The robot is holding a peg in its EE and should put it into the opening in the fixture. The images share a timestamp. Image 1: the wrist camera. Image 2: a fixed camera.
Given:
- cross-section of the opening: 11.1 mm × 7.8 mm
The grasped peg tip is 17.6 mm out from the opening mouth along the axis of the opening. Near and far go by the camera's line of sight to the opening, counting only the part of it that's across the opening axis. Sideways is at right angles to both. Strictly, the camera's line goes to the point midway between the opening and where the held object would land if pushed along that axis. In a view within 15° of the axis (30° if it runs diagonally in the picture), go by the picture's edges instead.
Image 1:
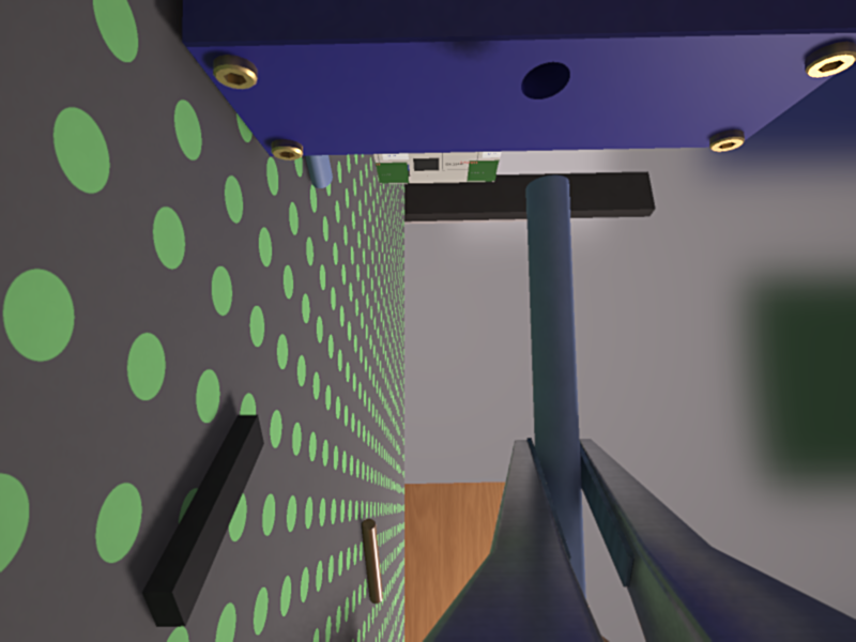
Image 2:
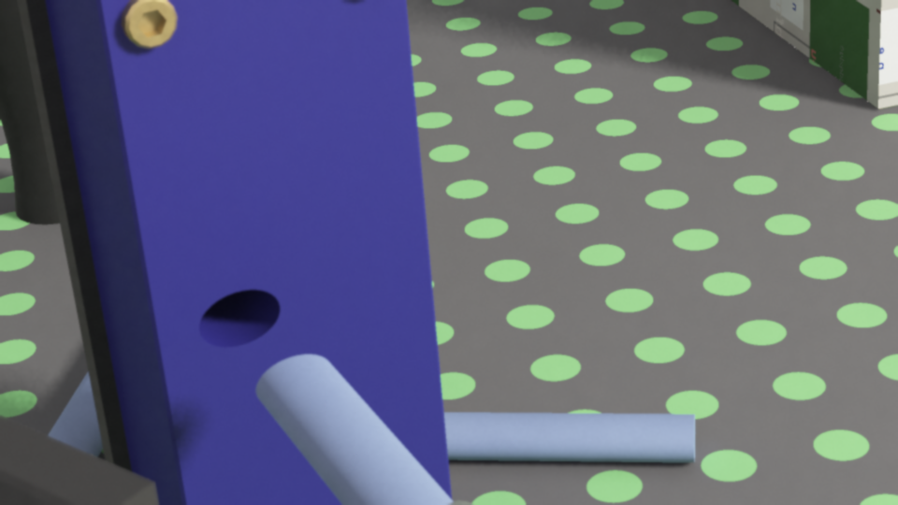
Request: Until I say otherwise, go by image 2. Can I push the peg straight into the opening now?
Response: Yes. It's lined up and straight, so push it straight in.
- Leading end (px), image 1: (546,186)
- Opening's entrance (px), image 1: (545,81)
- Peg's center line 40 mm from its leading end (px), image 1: (556,436)
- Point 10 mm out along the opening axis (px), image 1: (547,140)
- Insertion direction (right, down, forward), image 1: [-0.02, -1.00, 0.09]
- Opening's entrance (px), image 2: (240,318)
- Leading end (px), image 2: (294,380)
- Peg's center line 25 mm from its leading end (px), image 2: (378,481)
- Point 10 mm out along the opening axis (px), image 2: (268,352)
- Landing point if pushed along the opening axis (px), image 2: (243,319)
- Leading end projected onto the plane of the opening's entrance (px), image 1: (542,83)
